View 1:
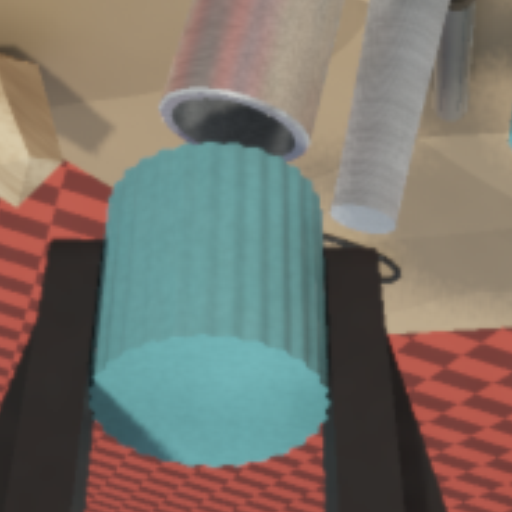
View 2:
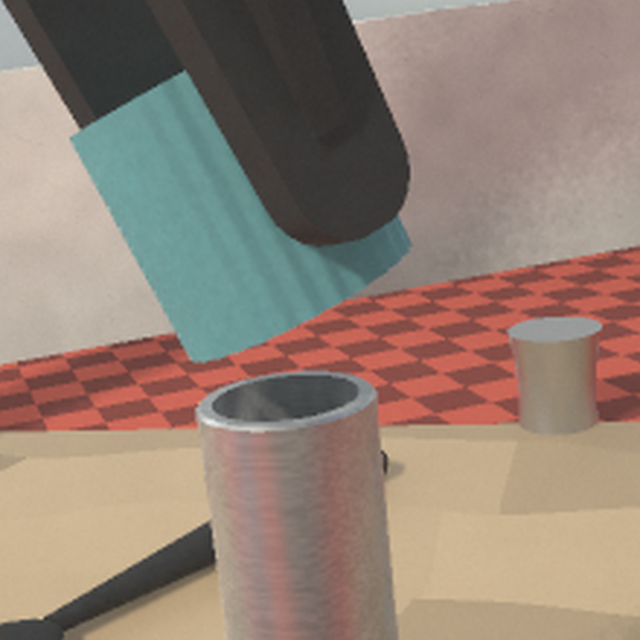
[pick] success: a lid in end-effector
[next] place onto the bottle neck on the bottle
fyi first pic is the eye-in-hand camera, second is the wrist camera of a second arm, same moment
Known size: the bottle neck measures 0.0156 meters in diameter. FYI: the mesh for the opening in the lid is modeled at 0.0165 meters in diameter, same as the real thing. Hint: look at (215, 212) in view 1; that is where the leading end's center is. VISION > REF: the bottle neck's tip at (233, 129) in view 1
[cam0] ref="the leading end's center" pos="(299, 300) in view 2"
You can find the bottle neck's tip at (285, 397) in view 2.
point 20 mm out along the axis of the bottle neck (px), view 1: (180, 322)
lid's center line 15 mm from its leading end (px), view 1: (210, 346)
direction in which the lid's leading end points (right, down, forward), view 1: [0.02, -0.64, 0.77]
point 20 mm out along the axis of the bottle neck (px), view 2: (258, 162)
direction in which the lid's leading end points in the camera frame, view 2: [0.47, 0.85, 0.22]
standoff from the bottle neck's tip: 8 mm
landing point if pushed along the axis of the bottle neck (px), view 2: (308, 389)
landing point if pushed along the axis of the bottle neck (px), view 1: (234, 140)
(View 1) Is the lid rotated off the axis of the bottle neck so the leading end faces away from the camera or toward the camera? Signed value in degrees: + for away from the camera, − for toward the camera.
19
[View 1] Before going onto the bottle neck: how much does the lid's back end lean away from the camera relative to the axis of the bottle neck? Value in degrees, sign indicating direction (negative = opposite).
-19
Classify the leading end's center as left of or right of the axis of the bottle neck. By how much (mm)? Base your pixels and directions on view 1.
0 mm
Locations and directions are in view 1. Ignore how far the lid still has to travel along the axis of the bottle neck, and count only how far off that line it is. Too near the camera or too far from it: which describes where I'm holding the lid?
Too far from it.
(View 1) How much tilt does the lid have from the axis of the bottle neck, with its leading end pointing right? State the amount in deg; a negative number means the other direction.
-11
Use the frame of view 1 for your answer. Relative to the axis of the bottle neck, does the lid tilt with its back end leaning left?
no
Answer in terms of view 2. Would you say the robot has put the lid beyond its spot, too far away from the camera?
Yes
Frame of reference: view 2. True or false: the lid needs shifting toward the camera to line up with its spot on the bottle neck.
True
